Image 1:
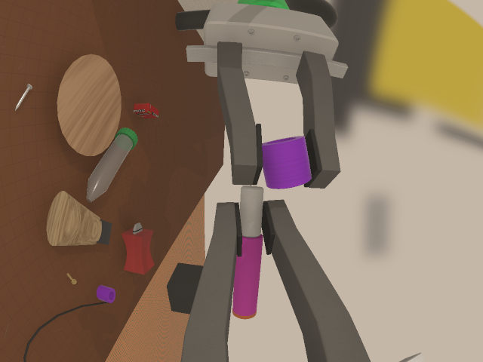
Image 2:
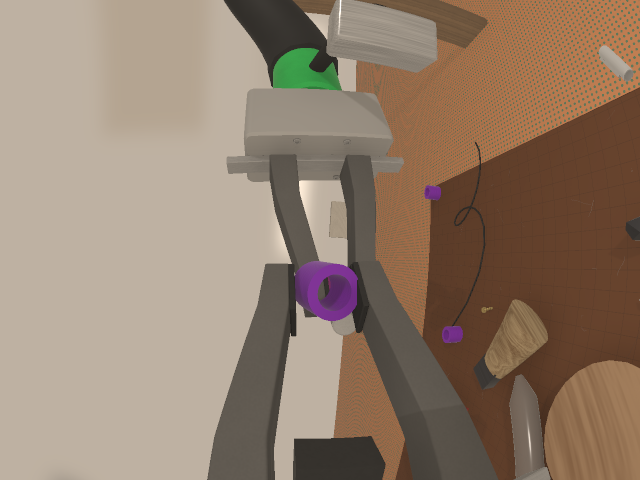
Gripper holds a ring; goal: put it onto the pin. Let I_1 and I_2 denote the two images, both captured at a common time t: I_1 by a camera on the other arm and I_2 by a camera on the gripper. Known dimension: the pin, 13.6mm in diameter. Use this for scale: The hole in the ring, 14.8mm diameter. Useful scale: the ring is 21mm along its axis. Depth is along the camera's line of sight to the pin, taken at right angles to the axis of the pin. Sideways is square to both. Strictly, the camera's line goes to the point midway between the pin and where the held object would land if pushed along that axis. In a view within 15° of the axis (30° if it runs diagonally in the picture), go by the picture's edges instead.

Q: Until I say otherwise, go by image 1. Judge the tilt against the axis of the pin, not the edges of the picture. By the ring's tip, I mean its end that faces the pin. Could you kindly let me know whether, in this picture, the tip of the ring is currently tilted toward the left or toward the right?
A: The tip is tilted toward the right.
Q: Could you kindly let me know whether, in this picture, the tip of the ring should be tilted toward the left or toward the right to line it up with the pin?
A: The tip should be tilted toward the left.
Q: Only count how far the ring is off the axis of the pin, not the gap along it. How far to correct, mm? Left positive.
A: 20 mm
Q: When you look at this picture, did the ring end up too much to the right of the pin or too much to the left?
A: right
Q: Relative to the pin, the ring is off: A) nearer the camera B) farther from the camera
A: A
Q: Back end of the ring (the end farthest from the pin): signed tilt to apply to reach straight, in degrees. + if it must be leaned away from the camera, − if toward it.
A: 12°
